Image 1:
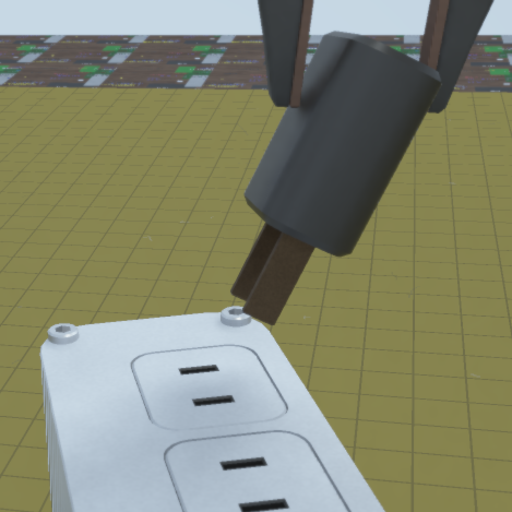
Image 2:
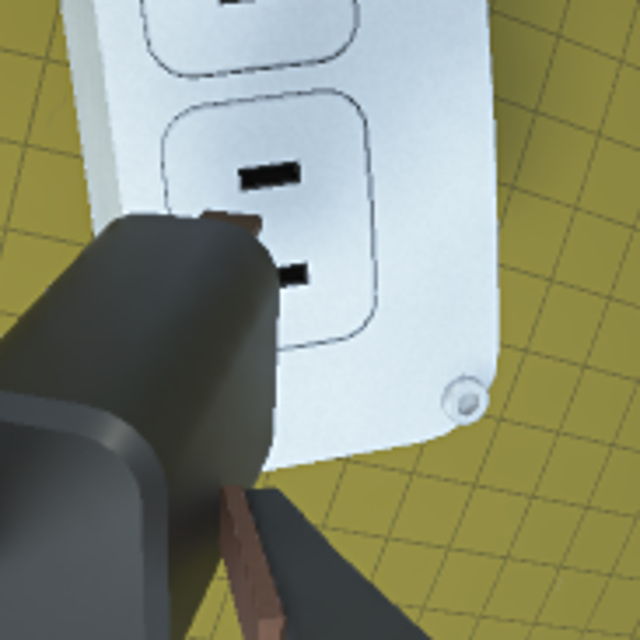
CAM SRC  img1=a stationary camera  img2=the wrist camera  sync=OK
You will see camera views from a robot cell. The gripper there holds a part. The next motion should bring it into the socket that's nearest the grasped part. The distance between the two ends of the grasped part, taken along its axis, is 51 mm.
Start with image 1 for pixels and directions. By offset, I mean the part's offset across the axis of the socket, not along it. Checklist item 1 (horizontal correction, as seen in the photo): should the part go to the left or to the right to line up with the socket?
Left
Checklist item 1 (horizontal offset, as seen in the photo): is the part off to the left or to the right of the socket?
Right
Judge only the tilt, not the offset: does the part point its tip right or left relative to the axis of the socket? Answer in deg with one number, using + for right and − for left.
-26
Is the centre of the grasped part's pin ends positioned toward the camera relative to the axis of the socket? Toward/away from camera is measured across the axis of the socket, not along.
no
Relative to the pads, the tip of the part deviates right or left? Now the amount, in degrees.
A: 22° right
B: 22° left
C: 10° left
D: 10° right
B
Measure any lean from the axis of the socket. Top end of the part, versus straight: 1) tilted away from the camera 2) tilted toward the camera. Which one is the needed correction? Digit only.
2
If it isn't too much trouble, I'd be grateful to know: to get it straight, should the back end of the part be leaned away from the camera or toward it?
Toward
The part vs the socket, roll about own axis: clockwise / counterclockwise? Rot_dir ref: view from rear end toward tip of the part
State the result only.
clockwise
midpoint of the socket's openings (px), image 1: (205, 384)
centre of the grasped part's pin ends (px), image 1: (250, 309)
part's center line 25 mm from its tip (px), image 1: (313, 187)
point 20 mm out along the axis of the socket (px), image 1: (205, 288)
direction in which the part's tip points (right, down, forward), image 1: [-0.42, 0.88, 0.24]
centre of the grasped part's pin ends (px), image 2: (233, 273)
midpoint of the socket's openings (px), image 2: (274, 227)
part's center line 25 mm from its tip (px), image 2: (160, 387)
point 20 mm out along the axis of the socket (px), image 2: (324, 273)
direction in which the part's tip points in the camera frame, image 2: [0.38, -0.51, 0.77]
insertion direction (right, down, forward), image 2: [-0.09, -0.40, 0.91]
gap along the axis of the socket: 14.8 mm
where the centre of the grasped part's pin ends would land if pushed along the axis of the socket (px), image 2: (205, 238)
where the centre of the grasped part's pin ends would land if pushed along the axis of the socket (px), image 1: (249, 379)
